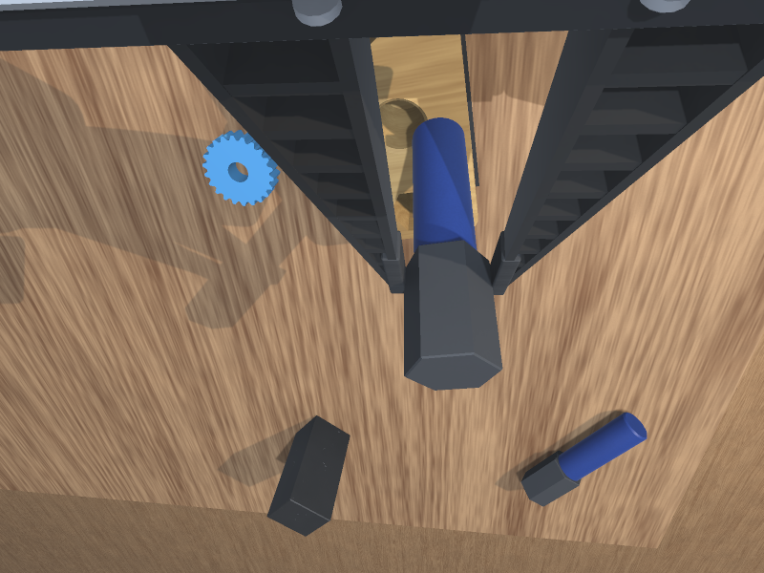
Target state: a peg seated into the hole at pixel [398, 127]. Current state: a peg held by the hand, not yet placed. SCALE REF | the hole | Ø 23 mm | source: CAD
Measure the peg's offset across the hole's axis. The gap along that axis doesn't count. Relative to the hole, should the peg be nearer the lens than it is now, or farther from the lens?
Nearer
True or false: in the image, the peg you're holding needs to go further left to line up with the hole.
True
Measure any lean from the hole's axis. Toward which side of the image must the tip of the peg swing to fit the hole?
Right
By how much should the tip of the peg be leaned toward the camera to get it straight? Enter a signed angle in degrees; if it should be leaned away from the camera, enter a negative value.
-8.8°
